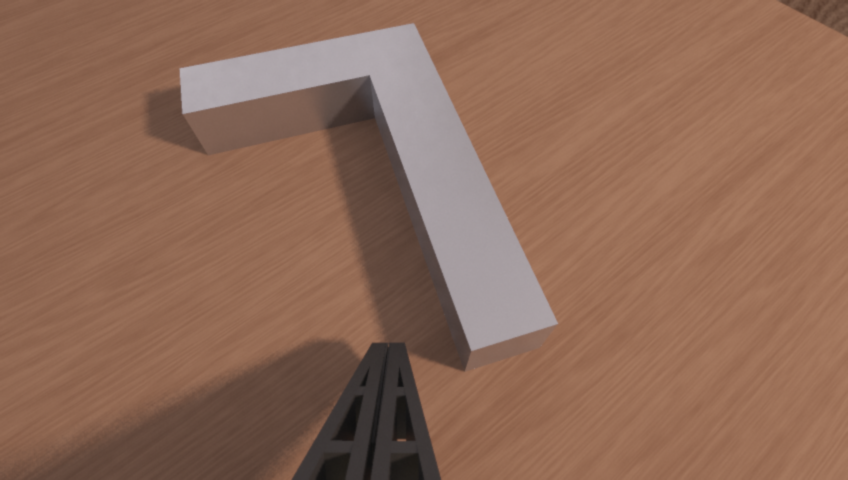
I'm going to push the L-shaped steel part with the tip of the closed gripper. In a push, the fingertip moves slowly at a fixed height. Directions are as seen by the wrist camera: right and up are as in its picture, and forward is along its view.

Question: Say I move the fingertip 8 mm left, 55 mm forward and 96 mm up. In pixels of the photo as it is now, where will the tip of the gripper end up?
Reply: (379, 87)

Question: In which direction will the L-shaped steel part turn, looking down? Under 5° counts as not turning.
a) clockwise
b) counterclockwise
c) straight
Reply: c

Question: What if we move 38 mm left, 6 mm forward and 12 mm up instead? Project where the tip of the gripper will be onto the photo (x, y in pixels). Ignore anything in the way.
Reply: (264, 310)

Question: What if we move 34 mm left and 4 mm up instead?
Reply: (268, 343)

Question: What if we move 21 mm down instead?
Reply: (388, 431)
